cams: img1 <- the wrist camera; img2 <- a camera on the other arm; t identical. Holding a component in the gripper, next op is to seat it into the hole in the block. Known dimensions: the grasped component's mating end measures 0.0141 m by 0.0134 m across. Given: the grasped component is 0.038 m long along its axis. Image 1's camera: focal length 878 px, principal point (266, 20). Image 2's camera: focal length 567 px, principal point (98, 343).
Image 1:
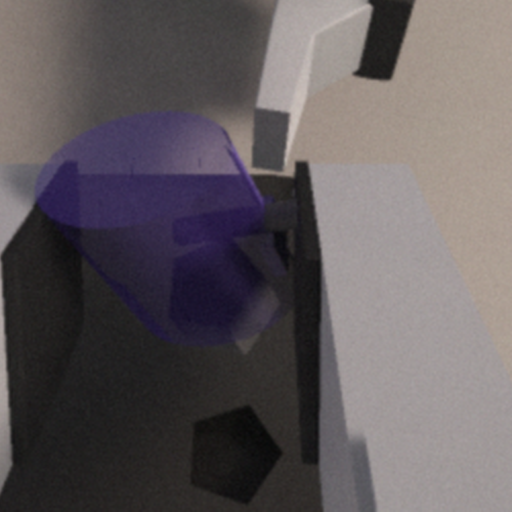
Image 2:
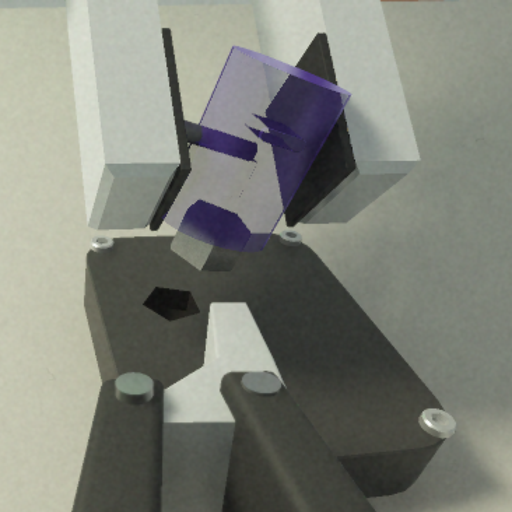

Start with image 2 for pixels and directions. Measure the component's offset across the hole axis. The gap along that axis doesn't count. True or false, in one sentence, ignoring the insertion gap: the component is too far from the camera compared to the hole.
False, it is not too far from the camera.

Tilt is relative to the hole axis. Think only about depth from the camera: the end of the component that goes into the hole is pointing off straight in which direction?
Toward the camera

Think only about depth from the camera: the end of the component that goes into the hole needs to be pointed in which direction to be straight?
Away from the camera

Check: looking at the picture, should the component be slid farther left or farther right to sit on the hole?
Farther left

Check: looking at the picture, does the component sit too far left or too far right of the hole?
Too far right

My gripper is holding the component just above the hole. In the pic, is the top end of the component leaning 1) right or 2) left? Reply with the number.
1

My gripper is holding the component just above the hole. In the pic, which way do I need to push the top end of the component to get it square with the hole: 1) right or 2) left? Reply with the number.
2
